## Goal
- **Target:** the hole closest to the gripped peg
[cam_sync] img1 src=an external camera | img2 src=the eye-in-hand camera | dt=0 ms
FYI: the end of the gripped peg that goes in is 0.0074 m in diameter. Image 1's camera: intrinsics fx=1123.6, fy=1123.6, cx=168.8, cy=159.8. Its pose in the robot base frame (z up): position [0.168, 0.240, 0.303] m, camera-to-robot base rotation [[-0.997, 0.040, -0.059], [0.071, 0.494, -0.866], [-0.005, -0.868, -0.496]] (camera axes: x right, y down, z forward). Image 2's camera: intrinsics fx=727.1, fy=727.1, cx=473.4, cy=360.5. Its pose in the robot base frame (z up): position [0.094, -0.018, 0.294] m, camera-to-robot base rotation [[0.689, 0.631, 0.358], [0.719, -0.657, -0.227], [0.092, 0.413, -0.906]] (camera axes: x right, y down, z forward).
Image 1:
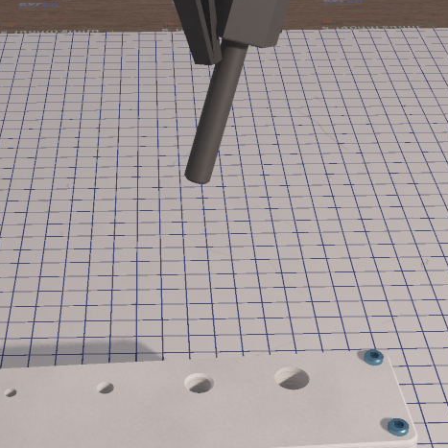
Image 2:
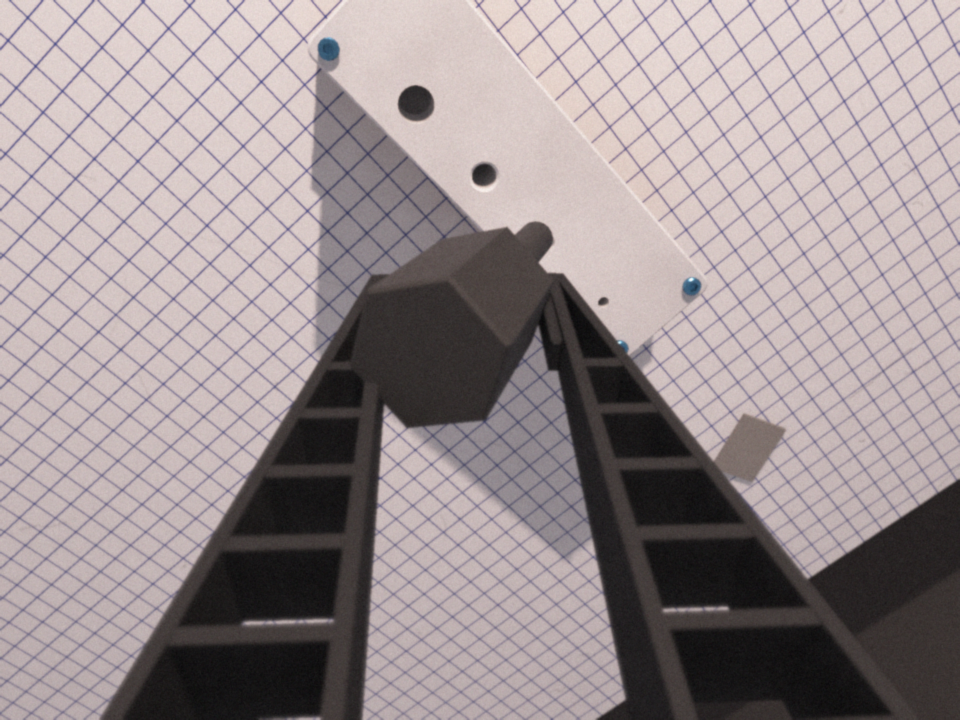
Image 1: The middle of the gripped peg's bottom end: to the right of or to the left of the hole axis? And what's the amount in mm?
Left, 1.4 mm
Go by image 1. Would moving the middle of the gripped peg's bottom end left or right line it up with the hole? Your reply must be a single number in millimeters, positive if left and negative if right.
-1.4
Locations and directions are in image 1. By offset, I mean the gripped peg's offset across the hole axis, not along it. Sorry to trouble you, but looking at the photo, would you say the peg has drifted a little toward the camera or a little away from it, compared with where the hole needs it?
toward
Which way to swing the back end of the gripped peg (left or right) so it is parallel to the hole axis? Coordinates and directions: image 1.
Left
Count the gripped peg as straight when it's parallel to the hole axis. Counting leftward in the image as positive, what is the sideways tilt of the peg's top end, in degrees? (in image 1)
-15°
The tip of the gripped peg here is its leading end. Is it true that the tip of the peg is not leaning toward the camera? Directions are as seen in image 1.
No
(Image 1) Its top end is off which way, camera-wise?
Away from the camera.
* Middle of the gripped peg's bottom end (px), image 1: (196, 180)
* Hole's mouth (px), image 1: (199, 383)
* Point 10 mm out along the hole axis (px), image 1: (199, 358)
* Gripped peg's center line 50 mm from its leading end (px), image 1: (245, 5)
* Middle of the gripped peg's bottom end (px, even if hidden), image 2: (536, 237)
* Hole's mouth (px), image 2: (484, 176)
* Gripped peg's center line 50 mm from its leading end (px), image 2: (474, 305)
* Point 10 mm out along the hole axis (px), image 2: (488, 183)
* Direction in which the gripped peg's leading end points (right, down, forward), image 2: [0.27, -0.36, 0.89]
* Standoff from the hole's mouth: 75.4 mm
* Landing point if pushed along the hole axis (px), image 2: (495, 174)
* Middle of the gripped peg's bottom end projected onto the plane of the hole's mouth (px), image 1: (194, 389)
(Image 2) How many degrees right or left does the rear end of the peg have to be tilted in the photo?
21° right.
